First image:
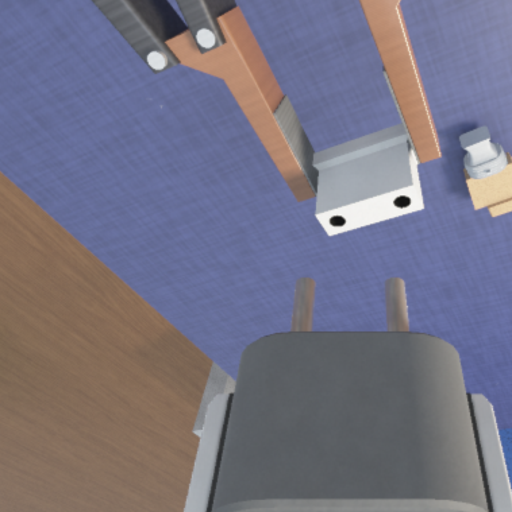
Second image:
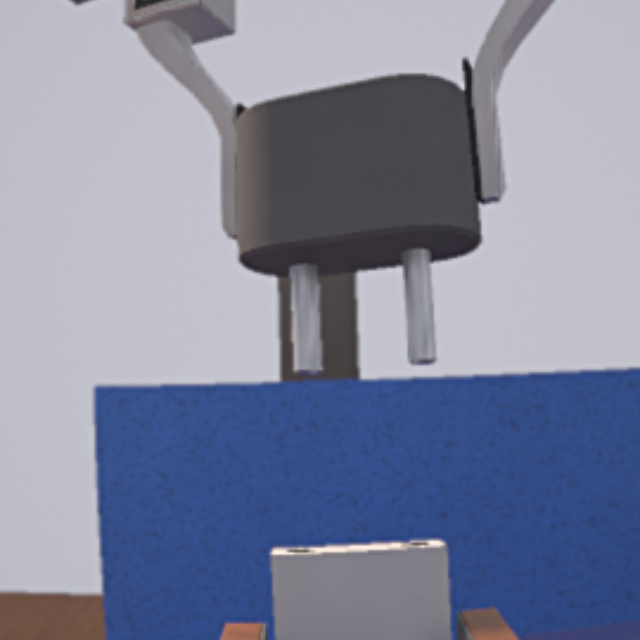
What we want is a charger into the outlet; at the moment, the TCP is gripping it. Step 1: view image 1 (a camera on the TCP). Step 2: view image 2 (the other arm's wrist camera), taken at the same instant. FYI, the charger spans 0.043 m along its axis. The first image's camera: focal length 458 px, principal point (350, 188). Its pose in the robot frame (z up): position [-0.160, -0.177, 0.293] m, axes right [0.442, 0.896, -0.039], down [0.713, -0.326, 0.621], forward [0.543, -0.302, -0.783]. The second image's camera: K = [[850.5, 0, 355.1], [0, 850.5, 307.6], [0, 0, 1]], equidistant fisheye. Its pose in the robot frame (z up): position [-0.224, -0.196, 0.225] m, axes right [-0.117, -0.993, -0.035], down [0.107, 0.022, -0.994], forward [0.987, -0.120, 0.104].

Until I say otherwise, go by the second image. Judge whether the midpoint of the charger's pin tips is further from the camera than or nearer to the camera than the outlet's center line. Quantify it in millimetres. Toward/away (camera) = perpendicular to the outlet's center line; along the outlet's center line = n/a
nearer, 8.9 mm
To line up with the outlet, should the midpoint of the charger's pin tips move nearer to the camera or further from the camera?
further
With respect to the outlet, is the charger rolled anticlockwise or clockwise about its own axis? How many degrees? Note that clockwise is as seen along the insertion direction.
clockwise, 23°
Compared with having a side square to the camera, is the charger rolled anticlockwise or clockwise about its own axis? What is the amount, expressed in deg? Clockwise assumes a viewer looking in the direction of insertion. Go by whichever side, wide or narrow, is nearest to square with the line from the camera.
clockwise, 19°
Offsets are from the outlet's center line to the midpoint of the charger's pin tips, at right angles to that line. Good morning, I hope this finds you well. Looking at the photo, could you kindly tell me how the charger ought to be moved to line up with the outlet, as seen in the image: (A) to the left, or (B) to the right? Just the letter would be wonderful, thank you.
A
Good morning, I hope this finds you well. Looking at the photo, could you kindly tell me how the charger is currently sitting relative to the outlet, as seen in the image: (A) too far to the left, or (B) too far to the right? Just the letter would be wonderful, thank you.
B
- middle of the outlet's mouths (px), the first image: (369, 211)
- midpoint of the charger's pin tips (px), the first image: (350, 281)
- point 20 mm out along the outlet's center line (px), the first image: (371, 270)
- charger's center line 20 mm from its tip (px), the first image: (350, 371)
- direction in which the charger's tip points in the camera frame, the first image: [0.00, -0.67, 0.74]
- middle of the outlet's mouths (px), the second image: (357, 548)
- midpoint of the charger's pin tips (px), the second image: (364, 369)
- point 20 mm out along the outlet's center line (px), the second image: (351, 428)
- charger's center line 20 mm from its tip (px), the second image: (357, 245)
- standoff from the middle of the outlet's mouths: 28.8 mm
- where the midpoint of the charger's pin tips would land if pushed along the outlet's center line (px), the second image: (373, 553)
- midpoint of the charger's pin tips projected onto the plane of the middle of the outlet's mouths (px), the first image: (350, 191)
